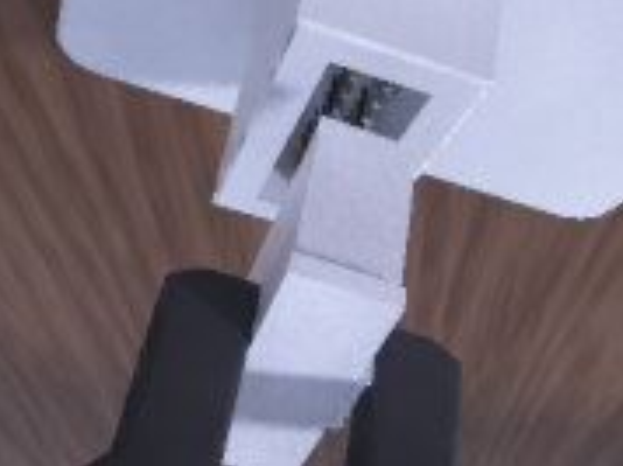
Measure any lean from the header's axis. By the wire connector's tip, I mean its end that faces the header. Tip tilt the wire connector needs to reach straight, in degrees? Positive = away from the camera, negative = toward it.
-15°

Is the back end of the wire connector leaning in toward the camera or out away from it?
toward

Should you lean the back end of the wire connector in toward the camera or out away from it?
away
